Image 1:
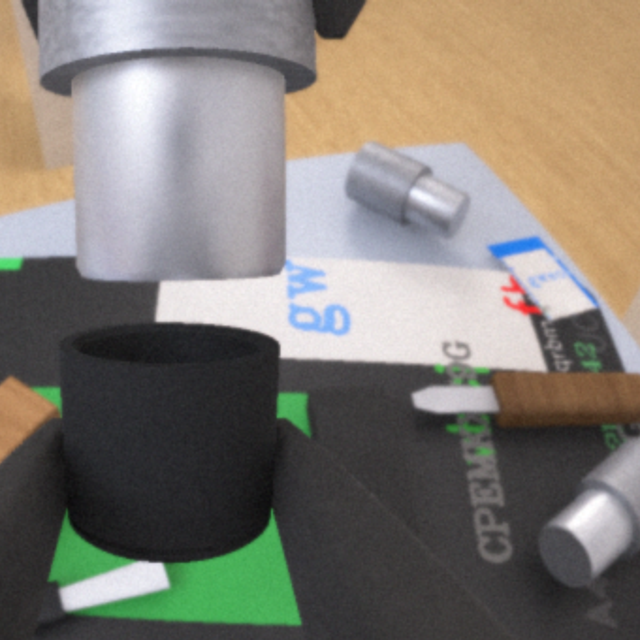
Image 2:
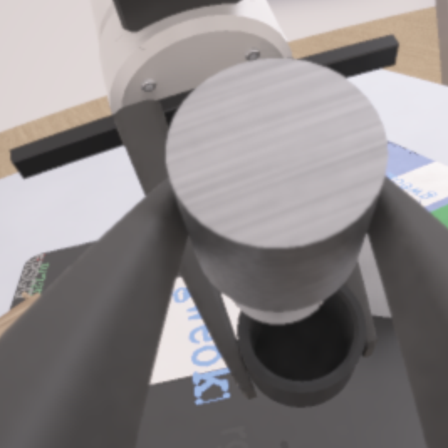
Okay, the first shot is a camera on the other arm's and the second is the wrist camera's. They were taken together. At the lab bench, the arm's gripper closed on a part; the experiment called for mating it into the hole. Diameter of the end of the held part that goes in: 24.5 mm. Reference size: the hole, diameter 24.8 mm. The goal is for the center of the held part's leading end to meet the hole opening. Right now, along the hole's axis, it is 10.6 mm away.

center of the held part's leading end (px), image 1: x=181, y=272
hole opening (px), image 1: x=169, y=341
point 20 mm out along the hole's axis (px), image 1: x=169, y=194
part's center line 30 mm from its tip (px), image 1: x=177, y=24
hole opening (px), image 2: x=301, y=328
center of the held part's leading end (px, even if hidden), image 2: x=278, y=272
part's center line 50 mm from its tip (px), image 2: x=277, y=157
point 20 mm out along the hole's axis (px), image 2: x=302, y=303
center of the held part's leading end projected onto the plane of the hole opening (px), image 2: x=279, y=287
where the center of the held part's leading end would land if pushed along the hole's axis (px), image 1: x=181, y=359
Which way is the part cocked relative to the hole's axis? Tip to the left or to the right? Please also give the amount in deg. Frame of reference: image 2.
left, 1 deg
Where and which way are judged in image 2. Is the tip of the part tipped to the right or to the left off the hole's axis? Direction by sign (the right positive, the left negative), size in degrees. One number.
-1
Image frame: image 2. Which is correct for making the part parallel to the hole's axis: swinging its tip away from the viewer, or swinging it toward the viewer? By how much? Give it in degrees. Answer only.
toward, 1 deg
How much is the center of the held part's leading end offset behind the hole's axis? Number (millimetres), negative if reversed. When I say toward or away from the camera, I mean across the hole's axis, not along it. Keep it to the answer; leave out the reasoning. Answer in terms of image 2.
10.4
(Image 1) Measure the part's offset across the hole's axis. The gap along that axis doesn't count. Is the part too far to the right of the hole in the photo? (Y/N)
Y
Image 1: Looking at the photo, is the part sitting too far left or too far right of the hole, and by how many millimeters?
Too far right, 1.5 mm
